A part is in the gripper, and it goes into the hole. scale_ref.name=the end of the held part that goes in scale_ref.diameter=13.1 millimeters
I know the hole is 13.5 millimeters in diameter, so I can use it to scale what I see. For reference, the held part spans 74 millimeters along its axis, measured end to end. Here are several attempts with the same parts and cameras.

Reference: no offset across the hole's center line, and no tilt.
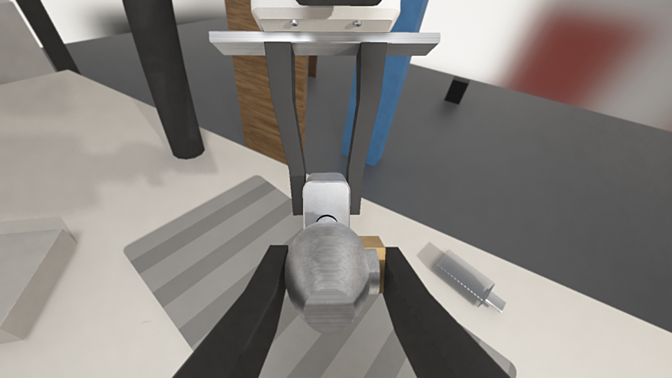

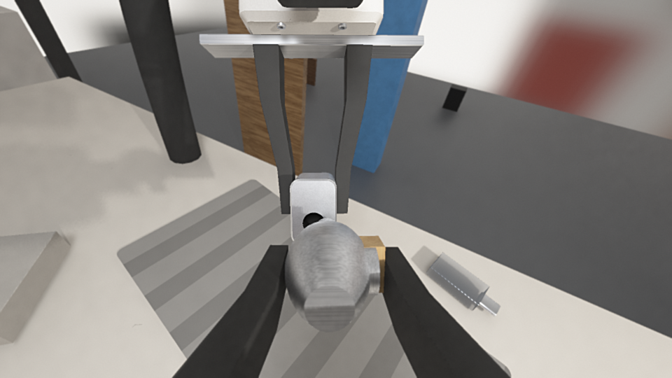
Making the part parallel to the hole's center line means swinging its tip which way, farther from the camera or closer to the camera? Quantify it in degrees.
0.4° farther
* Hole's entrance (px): (313, 223)
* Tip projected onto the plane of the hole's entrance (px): (326, 226)
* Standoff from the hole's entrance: 4.8 mm

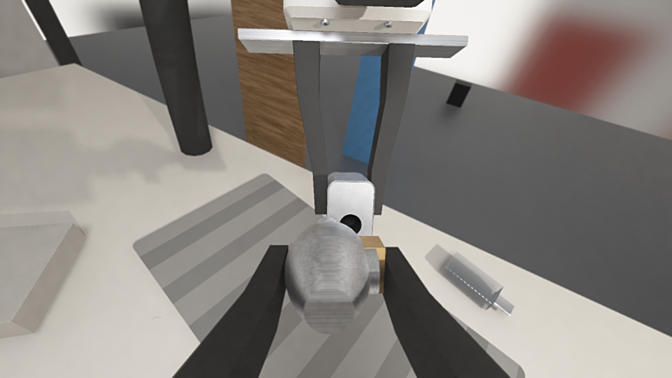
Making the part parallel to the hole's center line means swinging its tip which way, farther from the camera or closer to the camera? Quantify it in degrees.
0.0°
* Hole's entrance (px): (350, 225)
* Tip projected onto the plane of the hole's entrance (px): (326, 225)
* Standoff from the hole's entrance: 3.1 mm

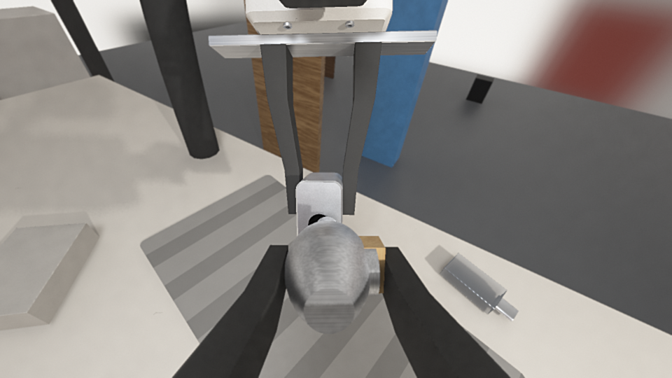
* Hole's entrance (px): (319, 224)
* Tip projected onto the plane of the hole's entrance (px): (327, 224)
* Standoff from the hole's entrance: 4.2 mm

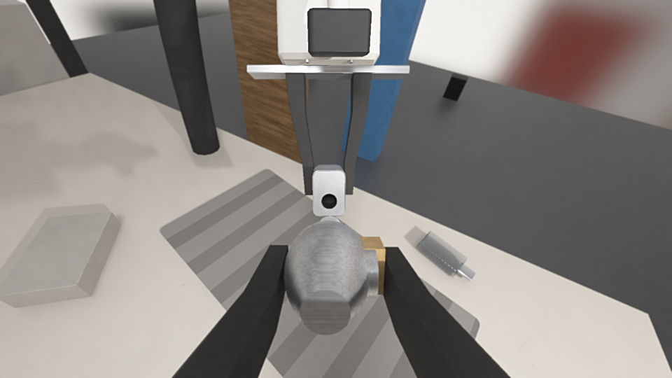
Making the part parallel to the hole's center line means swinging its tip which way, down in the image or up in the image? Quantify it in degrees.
0.2° up
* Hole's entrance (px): (329, 201)
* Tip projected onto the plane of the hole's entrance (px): (328, 198)
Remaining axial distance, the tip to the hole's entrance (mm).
Can't tell exactly when looking along the axis: probably 57 to 79 mm. A look from the side would help.

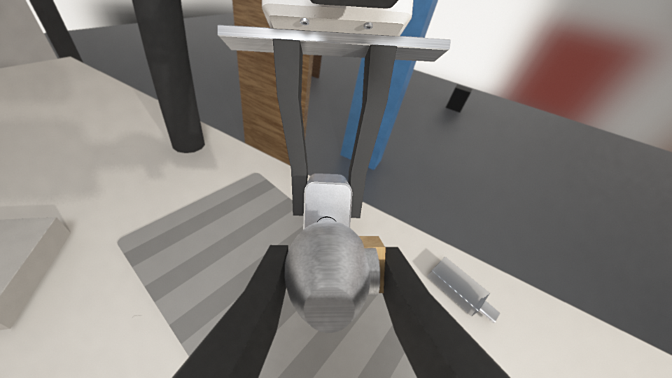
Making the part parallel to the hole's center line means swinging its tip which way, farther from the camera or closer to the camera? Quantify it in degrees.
0.5° closer
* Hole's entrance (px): (326, 227)
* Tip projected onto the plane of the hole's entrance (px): (326, 227)
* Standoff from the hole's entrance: 1.1 mm
